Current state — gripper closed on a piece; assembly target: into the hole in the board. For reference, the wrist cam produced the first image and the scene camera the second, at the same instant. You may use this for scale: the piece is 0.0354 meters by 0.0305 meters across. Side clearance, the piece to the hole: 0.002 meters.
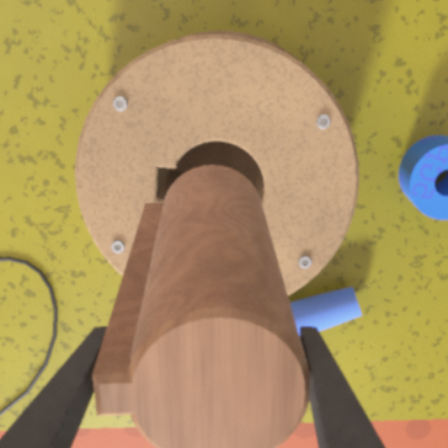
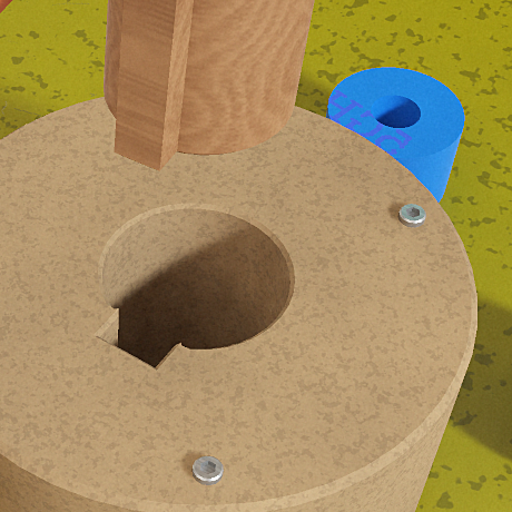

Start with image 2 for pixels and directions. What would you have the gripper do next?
Tilt the piece's back end 3° towards the camera, pivoting on its tip. Turn it 5° clockwise, as seen from its back end. Shift the piece 2.3 mm right. Then guide it straight in.
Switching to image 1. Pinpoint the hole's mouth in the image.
(217, 188)
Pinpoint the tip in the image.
(212, 213)
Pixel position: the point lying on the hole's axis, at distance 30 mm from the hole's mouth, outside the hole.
(213, 212)
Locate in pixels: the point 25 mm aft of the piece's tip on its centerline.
(213, 240)
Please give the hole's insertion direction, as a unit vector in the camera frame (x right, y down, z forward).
[0.00, -0.37, 0.93]
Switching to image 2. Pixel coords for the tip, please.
(198, 96)
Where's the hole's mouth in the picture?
(196, 273)
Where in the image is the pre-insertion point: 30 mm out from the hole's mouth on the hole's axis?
(207, 151)
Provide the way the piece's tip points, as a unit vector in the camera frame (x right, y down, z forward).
[-0.02, 0.63, 0.78]
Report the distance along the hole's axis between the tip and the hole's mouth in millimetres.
40.3 mm
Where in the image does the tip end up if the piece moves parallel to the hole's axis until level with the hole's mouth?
(184, 267)
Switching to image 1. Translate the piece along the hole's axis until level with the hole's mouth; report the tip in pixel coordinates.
(217, 181)
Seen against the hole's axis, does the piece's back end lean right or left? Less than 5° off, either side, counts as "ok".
ok
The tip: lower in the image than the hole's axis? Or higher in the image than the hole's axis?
higher
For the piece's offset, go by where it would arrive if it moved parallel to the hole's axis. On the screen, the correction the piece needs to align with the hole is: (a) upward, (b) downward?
(b) downward
